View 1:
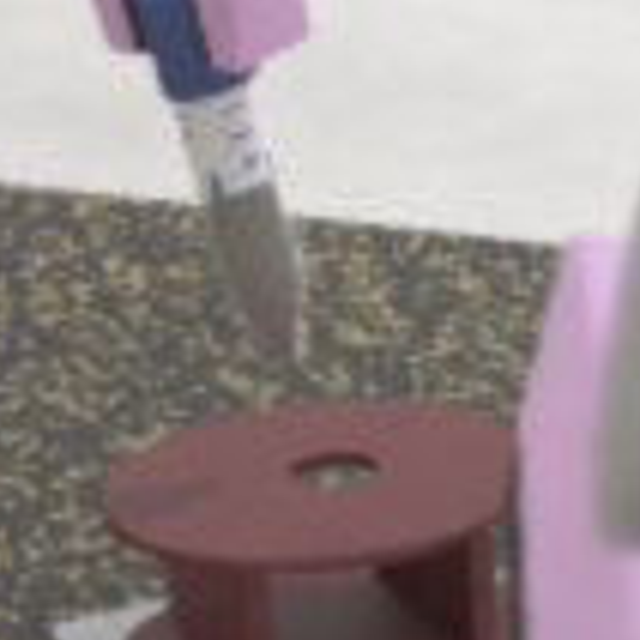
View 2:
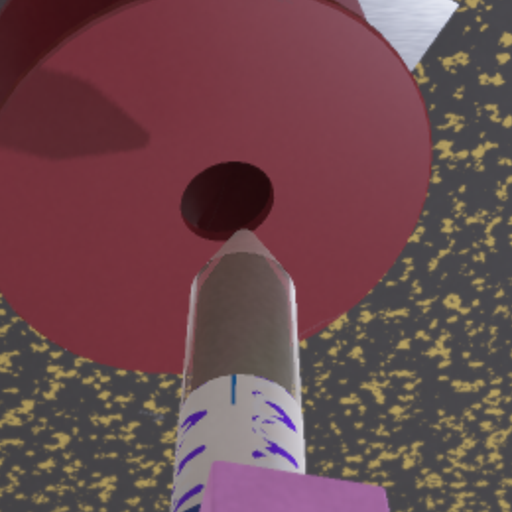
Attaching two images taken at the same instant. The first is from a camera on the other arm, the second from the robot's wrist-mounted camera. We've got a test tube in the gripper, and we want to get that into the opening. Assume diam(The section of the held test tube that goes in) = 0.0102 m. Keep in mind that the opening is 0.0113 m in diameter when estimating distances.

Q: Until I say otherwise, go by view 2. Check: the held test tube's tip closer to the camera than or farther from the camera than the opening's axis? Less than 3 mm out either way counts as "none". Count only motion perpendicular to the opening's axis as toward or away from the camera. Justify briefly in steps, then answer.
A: View 2: tip at (243, 239), opening at (227, 201)
View 1: tip at (287, 359), opening at (333, 468)
Let g be the gap along the axis, d the offset away from view 2's camera, and s the offset to the right in view 2
s ≈ 0.4 mm
In view 2 it looks 4.2 mm out along the axis: 0.61 g + 0.79 d = 4.2
In view 1 it looks 13.7 mm out along the axis: 0.94 g - 0.14 d + 0.32 s = 13.7
Solving: g = 13.7 mm, d = -5.2 mm
Final answer: closer

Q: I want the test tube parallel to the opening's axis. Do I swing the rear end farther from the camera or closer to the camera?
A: farther

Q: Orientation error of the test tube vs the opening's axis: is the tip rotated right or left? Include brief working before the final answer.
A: Tip at (243, 239)
20 mm back along its center line: (241, 377)
If it were straight, that would be at (291, 382)
The difference has a component of 45.7 px left
At about 11.52 px/mm, that's 45.7 / 11.52 = 4.0 mm
Its rear end leans asin(4.0 / 20) = 12° that way, so its tip points right
Final answer: right
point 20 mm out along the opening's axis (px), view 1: (322, 313)
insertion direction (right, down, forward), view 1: [0.06, 0.99, 0.12]
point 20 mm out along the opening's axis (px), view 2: (266, 319)
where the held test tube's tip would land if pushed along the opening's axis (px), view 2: (219, 165)
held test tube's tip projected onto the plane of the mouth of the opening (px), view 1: (295, 464)

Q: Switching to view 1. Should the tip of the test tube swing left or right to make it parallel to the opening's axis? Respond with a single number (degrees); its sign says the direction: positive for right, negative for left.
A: -10

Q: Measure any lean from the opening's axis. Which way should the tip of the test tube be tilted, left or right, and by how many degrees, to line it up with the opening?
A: Left, 10 degrees
